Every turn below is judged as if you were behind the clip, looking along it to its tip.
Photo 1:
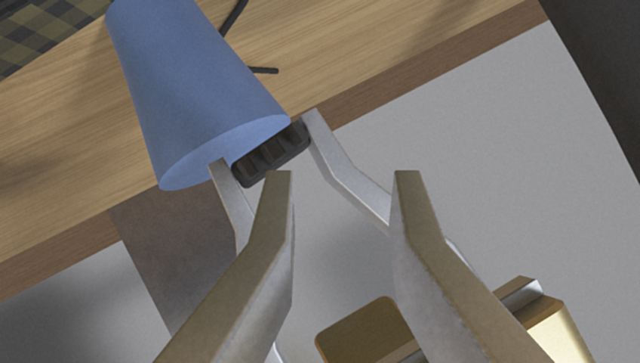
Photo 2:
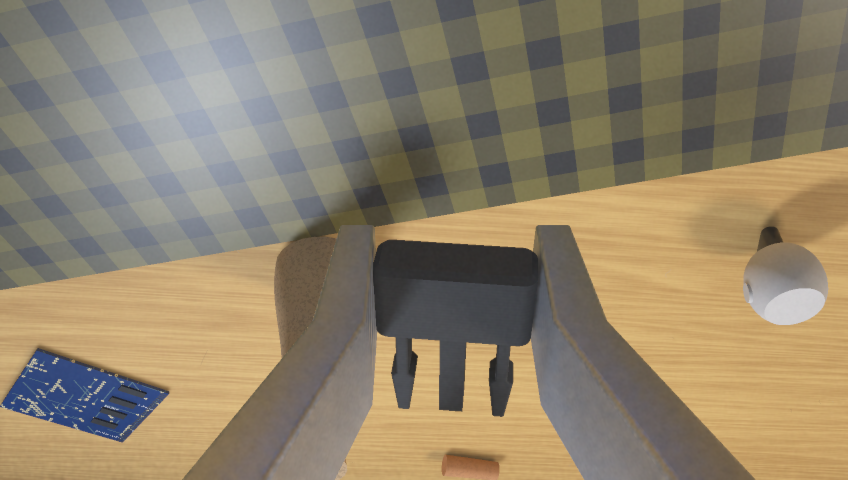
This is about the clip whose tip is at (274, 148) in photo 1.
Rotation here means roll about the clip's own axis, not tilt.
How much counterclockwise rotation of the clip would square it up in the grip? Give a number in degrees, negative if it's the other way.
6
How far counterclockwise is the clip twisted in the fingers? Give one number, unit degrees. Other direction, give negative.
-6
